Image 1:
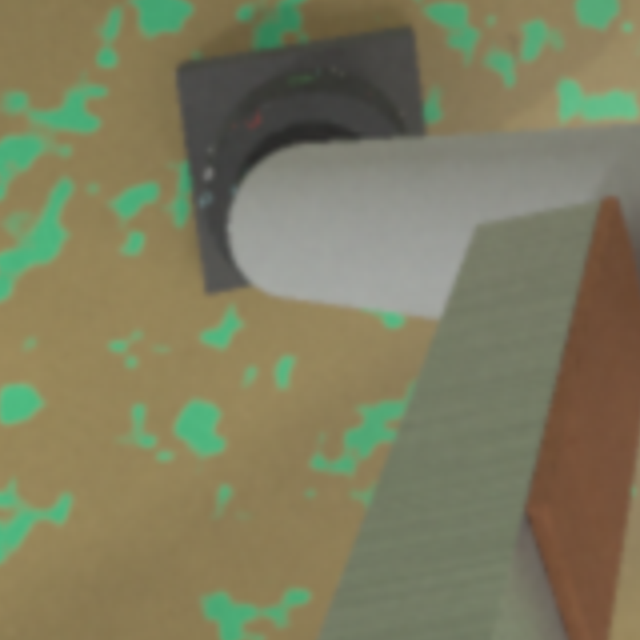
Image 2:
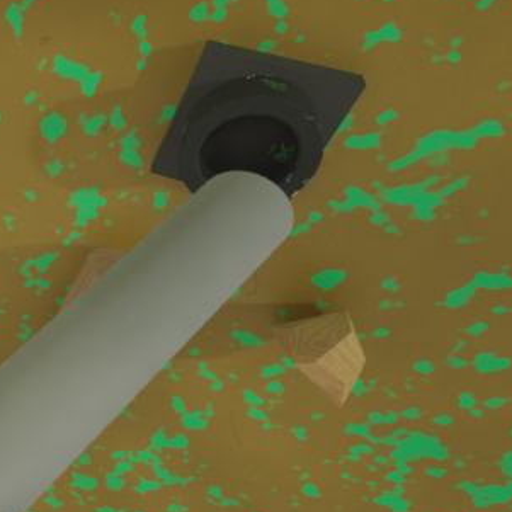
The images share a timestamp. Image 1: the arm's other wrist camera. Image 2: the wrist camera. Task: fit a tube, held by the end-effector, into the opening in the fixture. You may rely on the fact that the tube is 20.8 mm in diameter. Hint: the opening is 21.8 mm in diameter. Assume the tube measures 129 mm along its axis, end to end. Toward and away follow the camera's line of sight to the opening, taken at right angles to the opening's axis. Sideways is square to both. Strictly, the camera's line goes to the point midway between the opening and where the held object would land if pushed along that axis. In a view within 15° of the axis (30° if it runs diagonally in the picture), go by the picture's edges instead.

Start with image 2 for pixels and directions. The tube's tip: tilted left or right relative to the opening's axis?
Right
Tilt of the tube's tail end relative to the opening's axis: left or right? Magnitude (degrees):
Left, 26°
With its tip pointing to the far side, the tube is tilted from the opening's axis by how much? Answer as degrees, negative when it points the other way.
-1
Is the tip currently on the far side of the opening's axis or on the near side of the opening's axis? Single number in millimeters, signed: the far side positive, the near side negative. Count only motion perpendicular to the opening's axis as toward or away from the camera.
3.2
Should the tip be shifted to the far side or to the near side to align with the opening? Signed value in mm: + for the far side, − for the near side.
-3.2
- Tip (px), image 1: [304, 220]
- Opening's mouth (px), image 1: [312, 191]
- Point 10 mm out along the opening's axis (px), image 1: [312, 213]
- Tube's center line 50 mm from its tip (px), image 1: [468, 226]
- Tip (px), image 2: [243, 211]
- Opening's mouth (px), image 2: [247, 157]
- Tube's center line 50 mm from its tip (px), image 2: [114, 335]
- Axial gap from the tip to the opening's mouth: 22.0 mm
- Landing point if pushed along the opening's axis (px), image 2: [243, 169]
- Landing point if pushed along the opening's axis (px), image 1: [305, 172]
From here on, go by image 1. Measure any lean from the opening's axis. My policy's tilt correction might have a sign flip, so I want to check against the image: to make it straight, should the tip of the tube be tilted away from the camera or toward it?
The tip should be tilted toward the camera.
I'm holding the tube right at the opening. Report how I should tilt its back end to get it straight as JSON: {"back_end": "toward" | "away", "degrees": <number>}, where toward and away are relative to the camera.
{"back_end": "away", "degrees": 16}
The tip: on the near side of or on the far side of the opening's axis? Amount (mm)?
Near side, 3.1 mm
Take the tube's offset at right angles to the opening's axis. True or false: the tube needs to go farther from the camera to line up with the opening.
True
